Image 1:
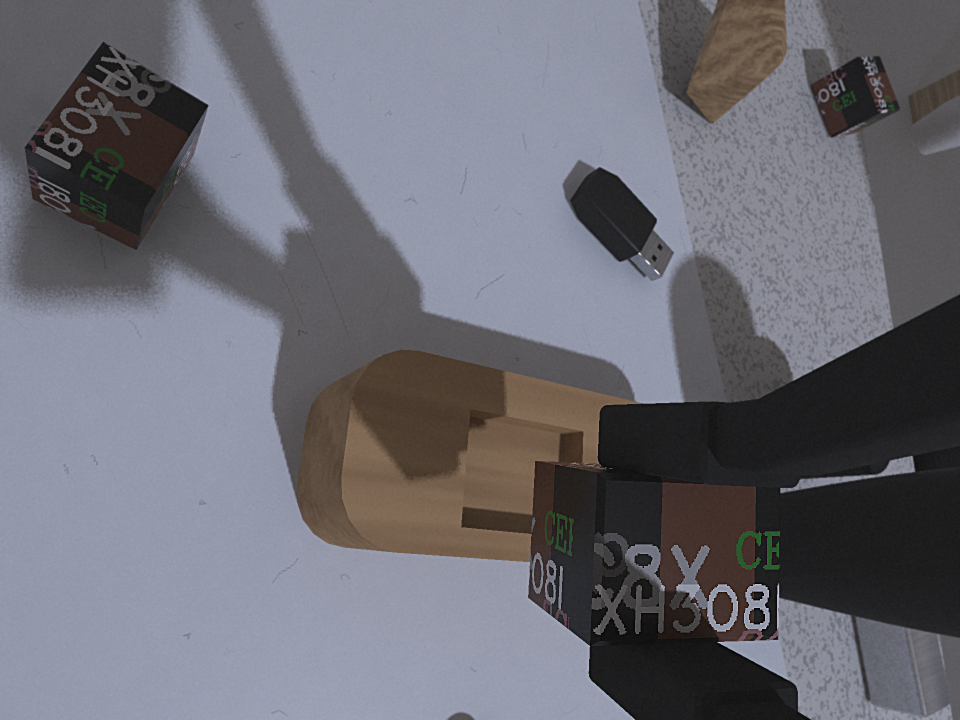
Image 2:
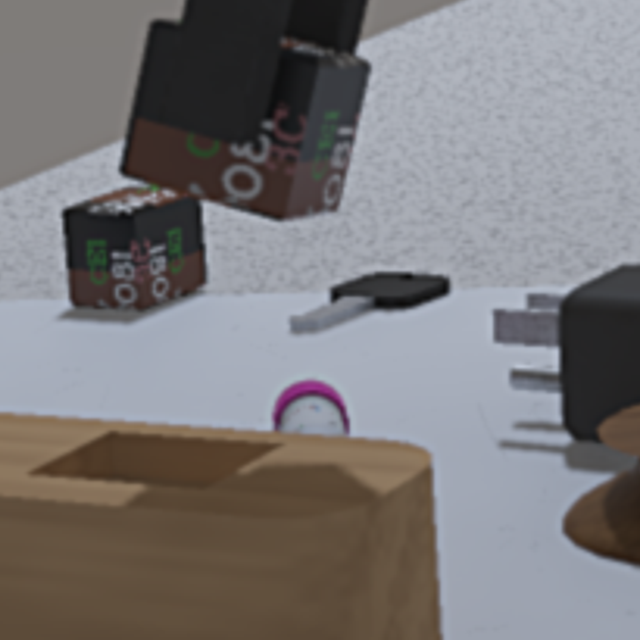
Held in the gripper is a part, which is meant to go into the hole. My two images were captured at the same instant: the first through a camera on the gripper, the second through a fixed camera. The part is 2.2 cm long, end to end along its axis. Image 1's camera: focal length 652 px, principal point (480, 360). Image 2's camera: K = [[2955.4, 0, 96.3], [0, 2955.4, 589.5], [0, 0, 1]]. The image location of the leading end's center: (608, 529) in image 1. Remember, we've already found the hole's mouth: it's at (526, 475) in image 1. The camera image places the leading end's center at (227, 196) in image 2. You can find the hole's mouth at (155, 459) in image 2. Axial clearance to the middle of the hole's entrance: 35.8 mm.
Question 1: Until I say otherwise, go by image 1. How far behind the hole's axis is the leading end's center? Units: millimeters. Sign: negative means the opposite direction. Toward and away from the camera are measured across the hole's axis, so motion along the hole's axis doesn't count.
-10.2
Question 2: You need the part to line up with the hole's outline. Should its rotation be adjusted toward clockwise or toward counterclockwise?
It should be adjusted toward clockwise.
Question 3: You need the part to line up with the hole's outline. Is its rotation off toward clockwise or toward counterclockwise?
It's off toward counterclockwise.
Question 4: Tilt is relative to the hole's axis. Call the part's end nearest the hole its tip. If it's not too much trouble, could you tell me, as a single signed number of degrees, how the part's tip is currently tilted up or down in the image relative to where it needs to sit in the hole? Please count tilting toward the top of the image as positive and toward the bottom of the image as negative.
+8°
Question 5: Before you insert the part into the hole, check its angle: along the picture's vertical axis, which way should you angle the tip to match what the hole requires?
Down
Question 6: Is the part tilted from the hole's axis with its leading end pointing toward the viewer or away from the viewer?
away
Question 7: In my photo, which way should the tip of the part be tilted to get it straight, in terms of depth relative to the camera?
Toward the camera
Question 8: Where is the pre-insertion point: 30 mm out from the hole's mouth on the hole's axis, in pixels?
(625, 465)
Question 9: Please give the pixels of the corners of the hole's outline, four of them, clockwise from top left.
(470, 409), (583, 431), (580, 538), (461, 527)
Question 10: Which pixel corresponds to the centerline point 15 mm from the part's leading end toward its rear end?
(661, 548)
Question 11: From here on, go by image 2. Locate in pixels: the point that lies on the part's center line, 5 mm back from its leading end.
(235, 162)
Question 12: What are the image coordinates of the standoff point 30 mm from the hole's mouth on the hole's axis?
(137, 252)
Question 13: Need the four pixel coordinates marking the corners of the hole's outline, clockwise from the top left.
(23, 474), (110, 430), (285, 443), (204, 489)
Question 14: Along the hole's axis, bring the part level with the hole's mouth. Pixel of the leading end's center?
(246, 441)
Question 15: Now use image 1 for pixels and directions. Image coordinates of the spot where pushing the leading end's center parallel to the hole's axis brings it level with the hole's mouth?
(488, 527)
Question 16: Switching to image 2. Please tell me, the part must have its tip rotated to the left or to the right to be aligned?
To the right.
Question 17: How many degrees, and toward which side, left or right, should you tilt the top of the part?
17 degrees, left
